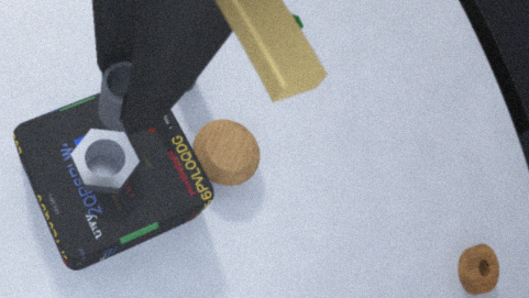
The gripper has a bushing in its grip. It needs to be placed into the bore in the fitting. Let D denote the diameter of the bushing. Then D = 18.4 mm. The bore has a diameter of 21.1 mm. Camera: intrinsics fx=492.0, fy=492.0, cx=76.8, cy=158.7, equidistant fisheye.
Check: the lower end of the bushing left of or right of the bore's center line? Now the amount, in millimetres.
3.5 mm right

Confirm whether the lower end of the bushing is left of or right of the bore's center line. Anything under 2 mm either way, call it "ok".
right

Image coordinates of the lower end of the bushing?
(120, 111)

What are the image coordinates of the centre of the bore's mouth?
(105, 157)

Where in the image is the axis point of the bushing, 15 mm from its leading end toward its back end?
(124, 94)

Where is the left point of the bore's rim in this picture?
(85, 154)

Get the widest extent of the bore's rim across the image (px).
41

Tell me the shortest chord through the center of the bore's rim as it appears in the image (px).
38

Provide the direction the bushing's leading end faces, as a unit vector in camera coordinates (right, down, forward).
[-0.01, 0.36, 0.93]

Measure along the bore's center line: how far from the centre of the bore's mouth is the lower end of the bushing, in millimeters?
55.7 mm

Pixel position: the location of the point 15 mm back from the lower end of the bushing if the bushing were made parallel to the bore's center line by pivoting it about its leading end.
(123, 94)

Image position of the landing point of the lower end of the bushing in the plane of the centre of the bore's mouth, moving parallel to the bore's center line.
(111, 158)

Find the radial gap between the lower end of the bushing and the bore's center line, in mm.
3.5
